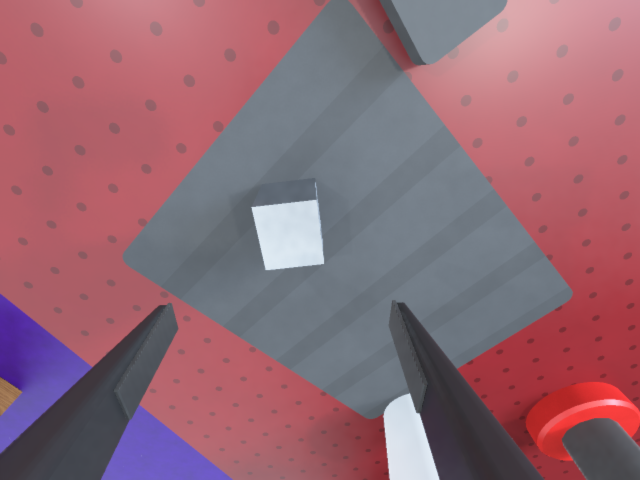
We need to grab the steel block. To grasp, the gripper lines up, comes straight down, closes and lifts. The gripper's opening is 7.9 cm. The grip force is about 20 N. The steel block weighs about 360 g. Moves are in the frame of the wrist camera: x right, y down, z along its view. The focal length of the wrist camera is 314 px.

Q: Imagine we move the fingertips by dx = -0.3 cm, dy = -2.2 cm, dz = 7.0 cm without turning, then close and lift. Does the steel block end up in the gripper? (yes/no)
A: yes

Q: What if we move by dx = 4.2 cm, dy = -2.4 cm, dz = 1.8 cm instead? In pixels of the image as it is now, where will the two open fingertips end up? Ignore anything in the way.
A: (293, 249) and (476, 248)

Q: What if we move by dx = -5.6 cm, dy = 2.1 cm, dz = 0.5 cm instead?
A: (34, 368) and (243, 364)

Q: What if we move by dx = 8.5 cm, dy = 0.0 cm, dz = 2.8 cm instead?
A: (391, 300) and (561, 298)

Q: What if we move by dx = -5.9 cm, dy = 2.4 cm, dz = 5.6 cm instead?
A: (114, 335) and (260, 332)
